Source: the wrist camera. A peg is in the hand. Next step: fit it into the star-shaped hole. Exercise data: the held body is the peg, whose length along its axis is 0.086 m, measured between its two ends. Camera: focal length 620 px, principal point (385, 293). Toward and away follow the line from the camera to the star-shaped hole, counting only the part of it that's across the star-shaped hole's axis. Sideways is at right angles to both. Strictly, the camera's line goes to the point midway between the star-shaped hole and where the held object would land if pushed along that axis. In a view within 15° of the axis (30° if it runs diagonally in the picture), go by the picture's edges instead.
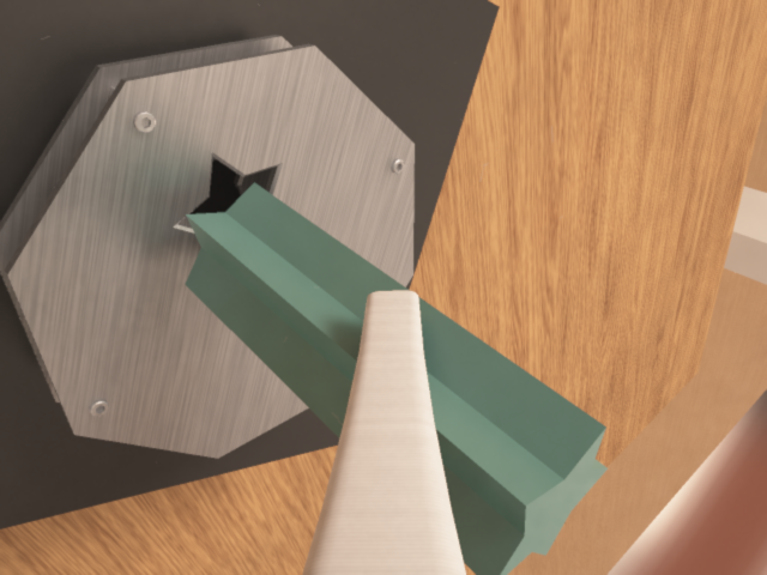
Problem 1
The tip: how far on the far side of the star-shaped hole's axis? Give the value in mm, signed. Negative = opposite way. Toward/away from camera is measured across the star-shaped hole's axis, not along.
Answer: -1.9
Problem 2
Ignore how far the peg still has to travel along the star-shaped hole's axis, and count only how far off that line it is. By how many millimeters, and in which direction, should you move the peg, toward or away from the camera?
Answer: 1.9 mm away from the camera
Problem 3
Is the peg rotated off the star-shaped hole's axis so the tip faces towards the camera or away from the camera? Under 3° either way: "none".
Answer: towards
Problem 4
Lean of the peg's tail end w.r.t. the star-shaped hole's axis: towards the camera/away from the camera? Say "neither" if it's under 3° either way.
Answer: away
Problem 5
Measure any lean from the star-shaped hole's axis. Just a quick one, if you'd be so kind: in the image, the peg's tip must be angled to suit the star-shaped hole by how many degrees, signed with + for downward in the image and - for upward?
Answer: +2°
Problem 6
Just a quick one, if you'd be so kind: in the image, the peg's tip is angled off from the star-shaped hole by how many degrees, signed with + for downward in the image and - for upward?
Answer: -2°
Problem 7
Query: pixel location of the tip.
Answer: (233, 241)
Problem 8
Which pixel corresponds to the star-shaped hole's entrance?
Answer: (237, 210)
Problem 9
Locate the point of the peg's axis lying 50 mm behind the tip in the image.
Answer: (383, 365)
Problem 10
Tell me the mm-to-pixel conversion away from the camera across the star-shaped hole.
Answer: 3.7
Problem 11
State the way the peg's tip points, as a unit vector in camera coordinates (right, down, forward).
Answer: [-0.66, -0.48, 0.59]
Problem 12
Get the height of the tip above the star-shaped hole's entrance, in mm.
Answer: 8.2 mm
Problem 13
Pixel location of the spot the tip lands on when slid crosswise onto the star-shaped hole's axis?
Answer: (255, 223)
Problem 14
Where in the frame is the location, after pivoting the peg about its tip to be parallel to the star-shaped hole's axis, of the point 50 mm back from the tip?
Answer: (378, 350)
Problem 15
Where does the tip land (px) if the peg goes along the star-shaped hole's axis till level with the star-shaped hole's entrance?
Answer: (216, 228)
